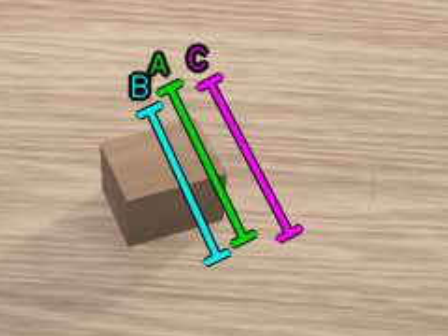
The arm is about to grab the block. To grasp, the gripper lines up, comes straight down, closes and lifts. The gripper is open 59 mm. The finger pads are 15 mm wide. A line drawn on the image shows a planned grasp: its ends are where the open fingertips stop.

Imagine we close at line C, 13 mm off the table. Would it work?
No
